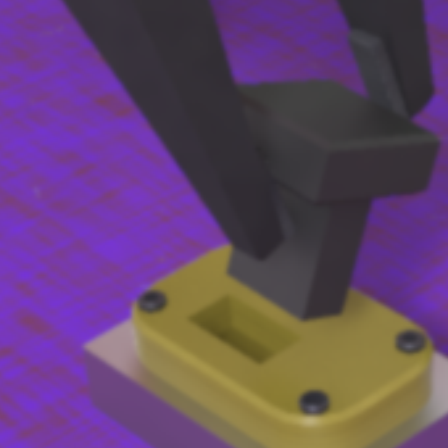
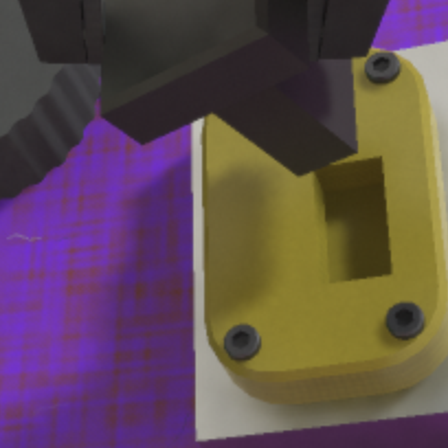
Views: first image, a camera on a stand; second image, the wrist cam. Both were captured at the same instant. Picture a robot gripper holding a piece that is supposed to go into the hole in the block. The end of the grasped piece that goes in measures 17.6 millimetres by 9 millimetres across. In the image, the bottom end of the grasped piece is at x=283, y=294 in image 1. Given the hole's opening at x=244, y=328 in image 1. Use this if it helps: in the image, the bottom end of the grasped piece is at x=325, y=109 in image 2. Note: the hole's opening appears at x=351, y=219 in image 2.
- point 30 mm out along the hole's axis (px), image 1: x=229, y=171
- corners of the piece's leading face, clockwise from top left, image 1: x=225, y=273, x=266, y=267, x=342, y=314, x=301, y=321
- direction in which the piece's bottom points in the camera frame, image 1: [-0.23, 0.88, 0.42]
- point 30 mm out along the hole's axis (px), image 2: x=297, y=95
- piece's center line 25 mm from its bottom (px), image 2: x=206, y=13
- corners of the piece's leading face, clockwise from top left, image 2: x=294, y=68, x=350, y=42, x=358, y=152, x=298, y=177
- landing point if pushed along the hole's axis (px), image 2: x=344, y=155
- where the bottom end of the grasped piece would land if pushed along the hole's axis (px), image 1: x=288, y=353

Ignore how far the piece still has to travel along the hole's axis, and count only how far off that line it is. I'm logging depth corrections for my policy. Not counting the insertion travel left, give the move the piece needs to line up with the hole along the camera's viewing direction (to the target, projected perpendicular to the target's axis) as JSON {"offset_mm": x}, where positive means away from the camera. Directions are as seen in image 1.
{"offset_mm": 8}

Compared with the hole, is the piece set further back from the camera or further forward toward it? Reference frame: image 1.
Further forward

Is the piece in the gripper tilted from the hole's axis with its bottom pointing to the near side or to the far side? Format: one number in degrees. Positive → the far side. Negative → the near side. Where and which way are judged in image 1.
-13

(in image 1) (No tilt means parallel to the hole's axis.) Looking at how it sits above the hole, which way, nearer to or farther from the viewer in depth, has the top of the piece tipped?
Away from the viewer

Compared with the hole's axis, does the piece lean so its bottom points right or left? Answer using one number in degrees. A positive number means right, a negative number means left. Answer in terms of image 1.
-17

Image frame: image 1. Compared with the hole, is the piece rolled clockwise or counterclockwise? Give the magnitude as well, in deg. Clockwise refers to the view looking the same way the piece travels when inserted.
0°

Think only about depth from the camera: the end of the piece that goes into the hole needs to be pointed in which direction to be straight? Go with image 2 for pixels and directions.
Away from the camera

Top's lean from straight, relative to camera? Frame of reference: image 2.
8° away from the camera.

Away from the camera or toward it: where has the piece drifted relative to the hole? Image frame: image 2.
Away from it

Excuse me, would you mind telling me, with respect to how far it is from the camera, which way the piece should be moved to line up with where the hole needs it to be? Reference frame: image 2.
Nearer the camera
